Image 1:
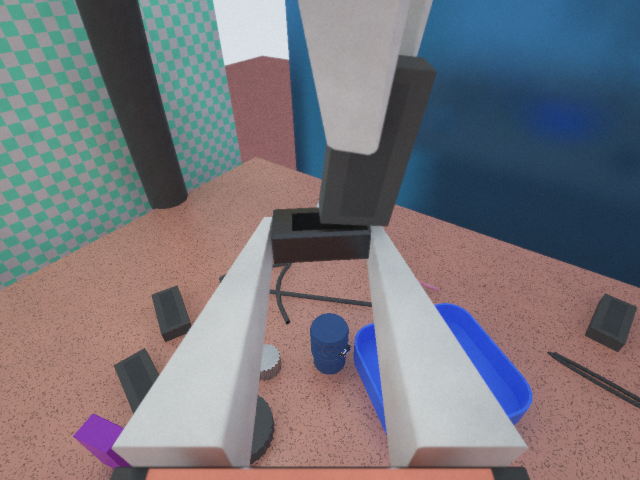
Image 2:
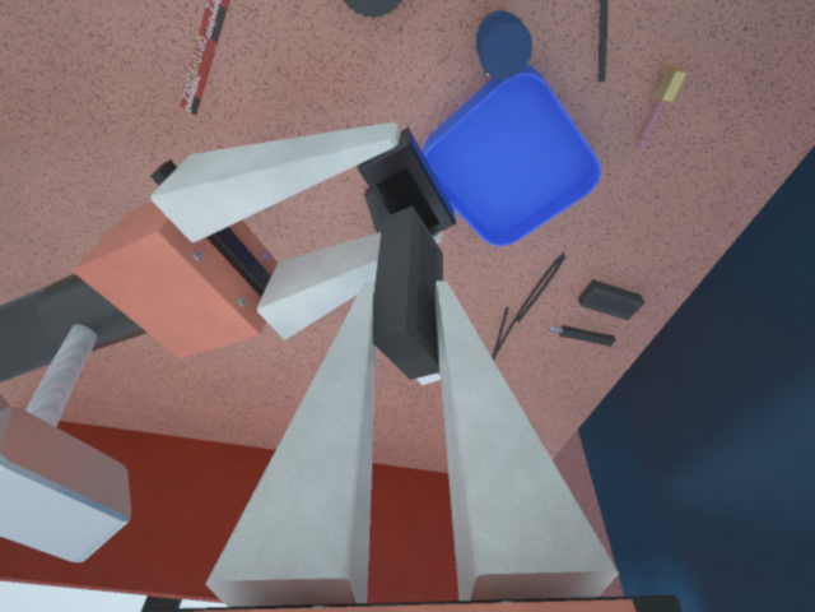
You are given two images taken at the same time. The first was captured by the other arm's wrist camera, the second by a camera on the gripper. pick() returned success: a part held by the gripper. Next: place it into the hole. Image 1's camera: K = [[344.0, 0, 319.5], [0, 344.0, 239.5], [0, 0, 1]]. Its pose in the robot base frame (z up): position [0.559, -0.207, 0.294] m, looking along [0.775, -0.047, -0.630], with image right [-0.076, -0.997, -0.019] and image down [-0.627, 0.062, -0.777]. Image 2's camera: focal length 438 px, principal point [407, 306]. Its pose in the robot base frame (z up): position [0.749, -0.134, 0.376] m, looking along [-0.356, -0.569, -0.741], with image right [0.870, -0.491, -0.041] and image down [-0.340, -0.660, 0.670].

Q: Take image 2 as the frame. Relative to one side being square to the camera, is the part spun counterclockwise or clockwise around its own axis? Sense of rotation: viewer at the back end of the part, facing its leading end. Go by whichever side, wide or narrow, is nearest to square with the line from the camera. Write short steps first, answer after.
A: Across its leading end, its midline runs from [399, 241] to [428, 230]
Square to the camera, that would run from [397, 234] to [430, 236]
So it's rolled about 30° counterclockwise
So: Counterclockwise
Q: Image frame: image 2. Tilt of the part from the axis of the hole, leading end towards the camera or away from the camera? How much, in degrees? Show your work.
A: If it were straight, the part would be seen about 32° from end-on
It's seen about 41° from end-on
Its back end leans 41 - 32 = 9° away from the camera, so its leading end points towards the camera
So: Towards, 9 deg
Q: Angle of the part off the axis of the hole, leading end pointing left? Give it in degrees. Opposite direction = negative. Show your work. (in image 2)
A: Leading end at [413, 235]
50 mm back along its center line: [409, 320]
If it were straight, that would be at [417, 306]
The difference has a component of 8.6 px left
At about 2.58 px/mm, that's 8.6 / 2.58 = 3.3 mm
Its back end leans asin(3.3 / 50) = 4° that way, so its leading end points right
So: -4
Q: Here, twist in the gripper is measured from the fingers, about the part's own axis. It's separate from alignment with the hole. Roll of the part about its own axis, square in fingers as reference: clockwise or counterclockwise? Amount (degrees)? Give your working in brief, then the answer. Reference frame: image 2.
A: Across its leading end, its midline runs from [399, 241] to [428, 230]
Square in the fingers, that would run from [397, 235] to [430, 236]
So it's rolled about 28° counterclockwise
So: Counterclockwise, 28 deg
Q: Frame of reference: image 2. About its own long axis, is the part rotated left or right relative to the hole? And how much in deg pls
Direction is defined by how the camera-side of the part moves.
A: Right, 1 deg
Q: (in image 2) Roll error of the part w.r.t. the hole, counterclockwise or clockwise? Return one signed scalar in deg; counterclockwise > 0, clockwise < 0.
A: -1
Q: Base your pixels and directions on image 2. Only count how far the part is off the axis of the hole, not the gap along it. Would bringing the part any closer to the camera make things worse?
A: No
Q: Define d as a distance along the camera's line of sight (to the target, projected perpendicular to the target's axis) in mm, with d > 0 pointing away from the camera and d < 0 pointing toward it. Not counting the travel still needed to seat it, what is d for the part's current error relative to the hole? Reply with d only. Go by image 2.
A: 13.3
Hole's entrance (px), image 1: [324, 220]
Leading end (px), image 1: [352, 214]
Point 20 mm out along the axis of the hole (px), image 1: [324, 182]
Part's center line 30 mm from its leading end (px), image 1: [364, 157]
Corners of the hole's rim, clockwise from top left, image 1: [291, 213], [354, 210], [359, 227], [292, 231]
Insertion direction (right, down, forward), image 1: [0.01, 0.81, 0.58]
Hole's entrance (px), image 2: [409, 204]
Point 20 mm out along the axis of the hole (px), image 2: [409, 227]
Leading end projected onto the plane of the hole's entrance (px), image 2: [413, 229]
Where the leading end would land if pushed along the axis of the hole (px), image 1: [351, 224]
